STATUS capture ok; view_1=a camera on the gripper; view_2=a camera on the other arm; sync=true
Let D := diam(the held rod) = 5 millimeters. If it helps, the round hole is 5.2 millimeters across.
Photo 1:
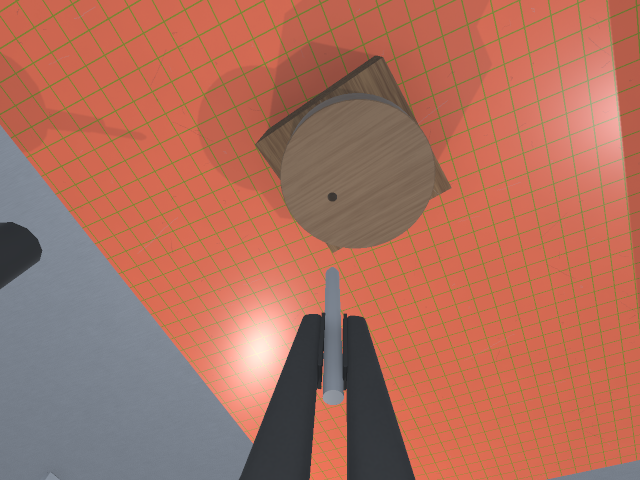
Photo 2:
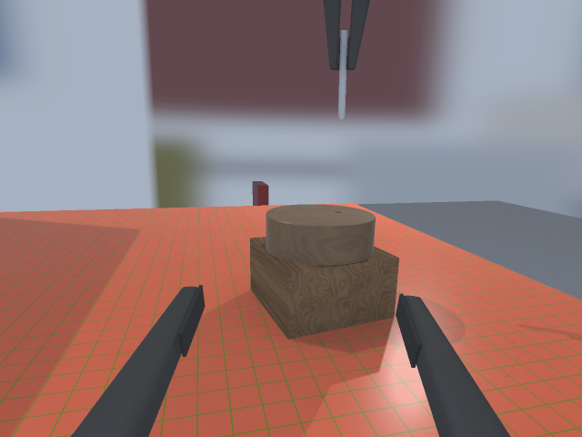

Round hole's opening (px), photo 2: (338,212)
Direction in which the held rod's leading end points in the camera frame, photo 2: [0.00, 0.97, 0.23]
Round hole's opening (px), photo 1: (332,197)
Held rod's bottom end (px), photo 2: (341,119)

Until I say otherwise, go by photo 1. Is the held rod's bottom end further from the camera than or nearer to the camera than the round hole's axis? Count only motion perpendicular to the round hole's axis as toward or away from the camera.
Further

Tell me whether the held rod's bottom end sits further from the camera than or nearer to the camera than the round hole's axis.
Further
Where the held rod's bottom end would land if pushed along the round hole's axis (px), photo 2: (337,211)
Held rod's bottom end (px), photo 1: (332,269)

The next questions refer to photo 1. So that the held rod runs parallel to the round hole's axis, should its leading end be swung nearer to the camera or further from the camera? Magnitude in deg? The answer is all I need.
1 deg nearer
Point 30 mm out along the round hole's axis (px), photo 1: (331,220)
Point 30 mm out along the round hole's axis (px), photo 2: (340,172)
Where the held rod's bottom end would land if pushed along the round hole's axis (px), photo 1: (333,203)
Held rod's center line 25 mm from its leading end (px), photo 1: (332,310)
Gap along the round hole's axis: 68 mm
